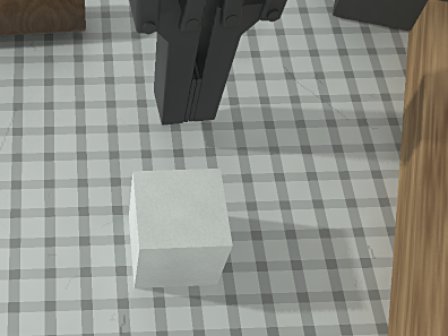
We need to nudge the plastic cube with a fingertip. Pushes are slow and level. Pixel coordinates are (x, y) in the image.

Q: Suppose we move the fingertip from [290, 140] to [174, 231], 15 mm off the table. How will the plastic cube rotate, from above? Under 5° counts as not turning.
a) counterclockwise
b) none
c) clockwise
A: a
